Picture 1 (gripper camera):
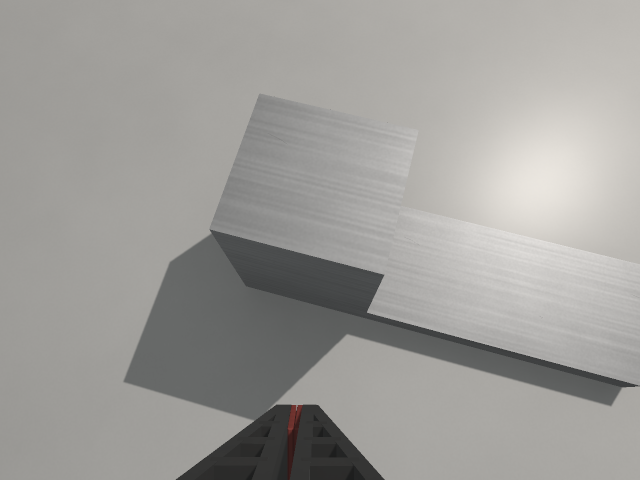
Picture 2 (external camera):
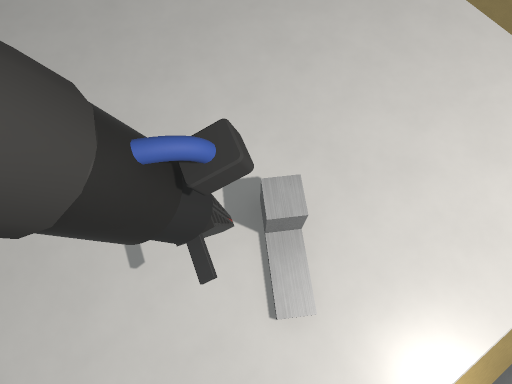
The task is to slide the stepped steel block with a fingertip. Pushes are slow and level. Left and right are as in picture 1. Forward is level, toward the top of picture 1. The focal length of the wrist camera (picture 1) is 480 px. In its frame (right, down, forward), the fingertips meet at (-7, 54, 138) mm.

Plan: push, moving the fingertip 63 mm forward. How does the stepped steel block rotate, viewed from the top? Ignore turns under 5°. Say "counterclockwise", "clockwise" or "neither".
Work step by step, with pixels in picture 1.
The push goes from (297, 429) to (301, 224).
In picture 1, it goes mostly up.
The center of mass is at (371, 241).
The push's line passes left of the center of mass.
Pushing up, left of the center of mass, turns it clockwise.
Answer: clockwise
